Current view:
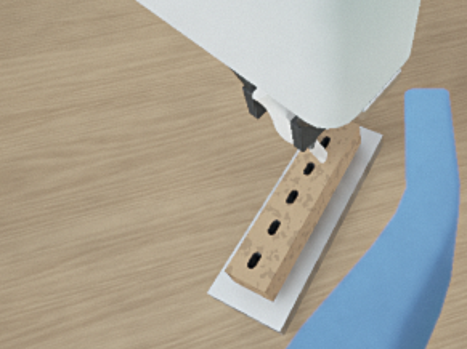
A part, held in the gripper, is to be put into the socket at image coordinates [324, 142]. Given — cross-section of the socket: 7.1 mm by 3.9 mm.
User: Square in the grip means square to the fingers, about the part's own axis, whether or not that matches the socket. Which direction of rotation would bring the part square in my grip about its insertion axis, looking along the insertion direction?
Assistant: Clockwise
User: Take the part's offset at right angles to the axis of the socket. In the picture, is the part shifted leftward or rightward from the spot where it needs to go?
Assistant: It's shifted leftward.
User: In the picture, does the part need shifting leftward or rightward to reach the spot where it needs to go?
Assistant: It needs shifting rightward.
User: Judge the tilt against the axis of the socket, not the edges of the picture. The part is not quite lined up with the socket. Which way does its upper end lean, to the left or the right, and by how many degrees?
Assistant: To the left, 20°
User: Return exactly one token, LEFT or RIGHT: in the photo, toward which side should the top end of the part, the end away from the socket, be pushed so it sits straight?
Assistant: RIGHT
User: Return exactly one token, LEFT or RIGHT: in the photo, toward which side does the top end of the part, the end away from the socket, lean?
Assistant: LEFT
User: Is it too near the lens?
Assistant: Yes
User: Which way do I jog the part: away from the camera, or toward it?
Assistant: away
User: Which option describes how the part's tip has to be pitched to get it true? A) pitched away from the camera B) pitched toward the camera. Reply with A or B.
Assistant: A
